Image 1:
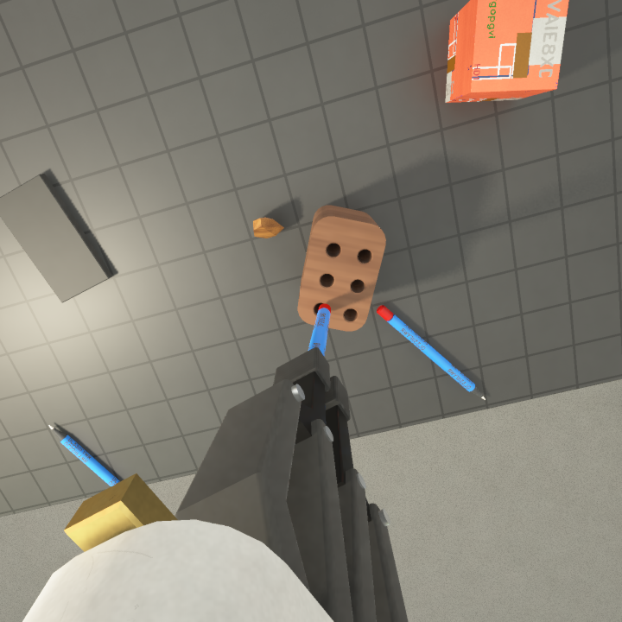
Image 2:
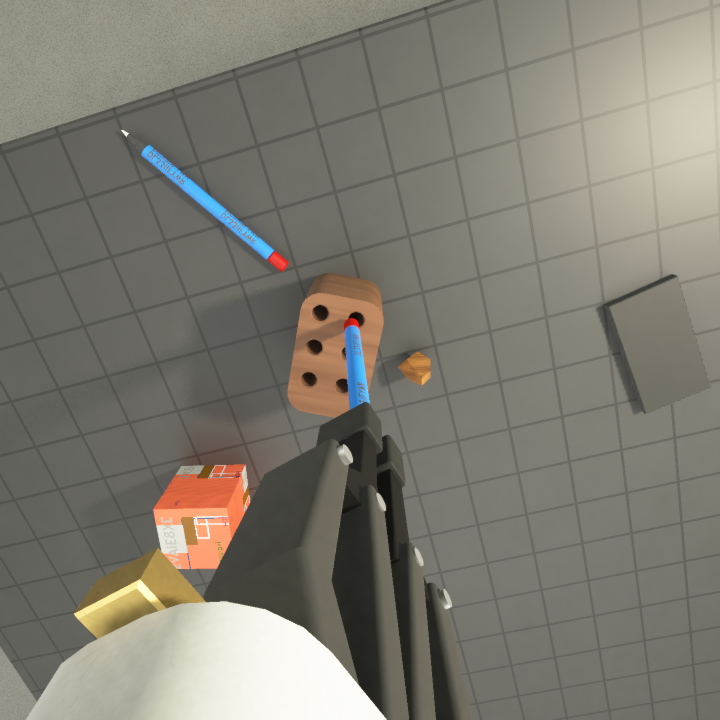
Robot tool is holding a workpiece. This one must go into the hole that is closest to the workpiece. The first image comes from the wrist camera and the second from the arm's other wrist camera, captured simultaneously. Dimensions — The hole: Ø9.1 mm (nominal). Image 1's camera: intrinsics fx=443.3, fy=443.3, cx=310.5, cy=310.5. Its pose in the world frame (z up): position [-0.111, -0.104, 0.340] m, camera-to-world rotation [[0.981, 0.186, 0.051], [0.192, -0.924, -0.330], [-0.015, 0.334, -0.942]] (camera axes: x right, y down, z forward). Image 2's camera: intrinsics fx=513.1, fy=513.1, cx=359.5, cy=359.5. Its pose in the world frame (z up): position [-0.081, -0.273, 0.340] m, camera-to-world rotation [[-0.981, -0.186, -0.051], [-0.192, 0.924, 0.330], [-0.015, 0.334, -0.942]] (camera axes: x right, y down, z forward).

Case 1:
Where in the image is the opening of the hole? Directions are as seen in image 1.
x=320, y=309

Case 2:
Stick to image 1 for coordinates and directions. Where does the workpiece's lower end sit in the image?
x=324, y=309

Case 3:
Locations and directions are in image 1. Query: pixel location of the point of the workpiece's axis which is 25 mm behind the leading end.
x=322, y=319

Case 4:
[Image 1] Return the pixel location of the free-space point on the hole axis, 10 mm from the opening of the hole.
x=321, y=314

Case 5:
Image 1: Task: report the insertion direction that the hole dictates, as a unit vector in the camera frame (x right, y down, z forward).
[0.01, -0.33, 0.94]

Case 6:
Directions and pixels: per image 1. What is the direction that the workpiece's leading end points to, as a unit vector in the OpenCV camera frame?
[0.08, -0.26, 0.96]

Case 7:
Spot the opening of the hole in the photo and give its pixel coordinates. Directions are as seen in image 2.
x=355, y=320

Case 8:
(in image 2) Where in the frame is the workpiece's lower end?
x=351, y=324

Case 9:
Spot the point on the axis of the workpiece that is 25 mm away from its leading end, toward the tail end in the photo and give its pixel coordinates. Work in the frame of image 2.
x=352, y=341

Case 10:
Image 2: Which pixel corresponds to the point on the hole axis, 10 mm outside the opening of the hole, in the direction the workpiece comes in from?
x=355, y=325

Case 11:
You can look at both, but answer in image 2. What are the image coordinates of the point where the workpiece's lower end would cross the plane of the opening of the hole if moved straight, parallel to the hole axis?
x=351, y=322

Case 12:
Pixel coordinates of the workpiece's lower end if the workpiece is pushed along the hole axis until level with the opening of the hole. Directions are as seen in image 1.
x=324, y=307

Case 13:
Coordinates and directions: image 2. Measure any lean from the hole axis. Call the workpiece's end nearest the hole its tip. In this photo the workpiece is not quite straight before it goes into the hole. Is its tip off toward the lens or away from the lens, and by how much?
Toward the lens, 4°

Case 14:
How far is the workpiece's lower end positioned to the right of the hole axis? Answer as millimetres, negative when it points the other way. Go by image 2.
-2.4

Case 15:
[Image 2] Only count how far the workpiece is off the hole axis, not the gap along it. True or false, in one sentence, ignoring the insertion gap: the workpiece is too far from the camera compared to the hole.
True, it is too far from the camera.

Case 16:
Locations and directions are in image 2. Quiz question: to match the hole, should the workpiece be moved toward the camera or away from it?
Toward it

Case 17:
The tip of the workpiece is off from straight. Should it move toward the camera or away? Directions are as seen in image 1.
toward

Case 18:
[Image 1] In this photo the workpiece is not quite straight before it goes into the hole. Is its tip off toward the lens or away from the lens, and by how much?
Away from the lens, 5°
